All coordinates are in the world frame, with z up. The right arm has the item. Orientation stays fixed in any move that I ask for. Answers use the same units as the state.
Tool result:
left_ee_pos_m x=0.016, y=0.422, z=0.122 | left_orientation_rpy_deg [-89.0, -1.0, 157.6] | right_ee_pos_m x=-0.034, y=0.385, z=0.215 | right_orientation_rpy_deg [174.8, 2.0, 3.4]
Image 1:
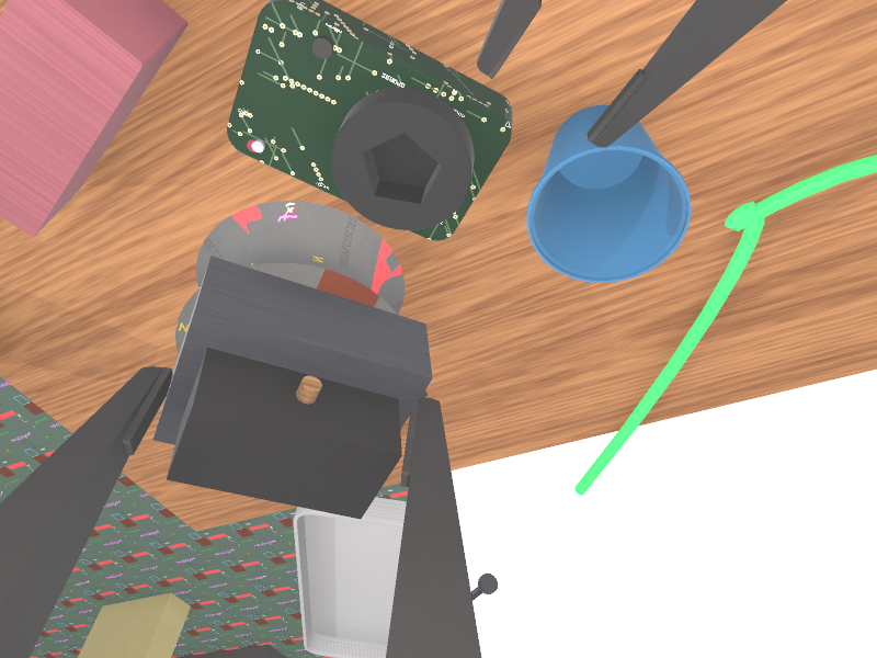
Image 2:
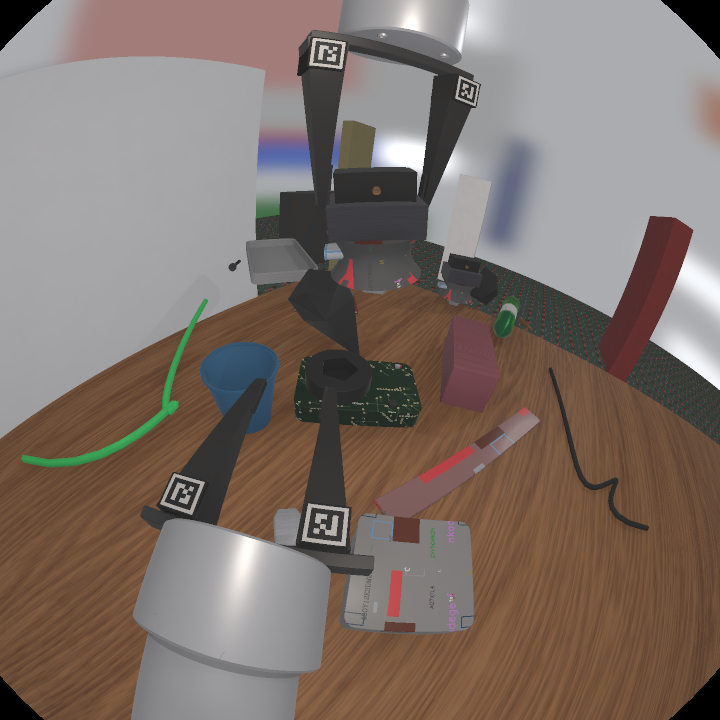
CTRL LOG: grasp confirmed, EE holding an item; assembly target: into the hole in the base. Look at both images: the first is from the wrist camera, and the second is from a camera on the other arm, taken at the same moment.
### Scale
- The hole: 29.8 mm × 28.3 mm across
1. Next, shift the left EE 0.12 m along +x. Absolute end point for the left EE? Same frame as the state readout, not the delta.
x=0.136, y=0.422, z=0.122
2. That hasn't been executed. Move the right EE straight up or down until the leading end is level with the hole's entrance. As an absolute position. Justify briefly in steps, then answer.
Now at x=-0.034, y=0.385, z=0.215
Move by x=0.000, y=0.000, z=-0.071
x: -0.034 + 0.000 = -0.034
y: 0.385 + 0.000 = 0.385
z: 0.215 - 0.071 = 0.144
Answer: x=-0.034, y=0.385, z=0.144
